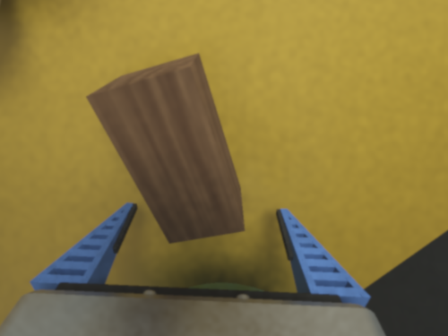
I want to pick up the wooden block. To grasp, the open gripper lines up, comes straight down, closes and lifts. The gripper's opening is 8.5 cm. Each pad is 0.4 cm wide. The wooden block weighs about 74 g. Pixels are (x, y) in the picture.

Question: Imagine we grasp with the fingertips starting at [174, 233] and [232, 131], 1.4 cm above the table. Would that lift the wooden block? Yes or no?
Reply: No
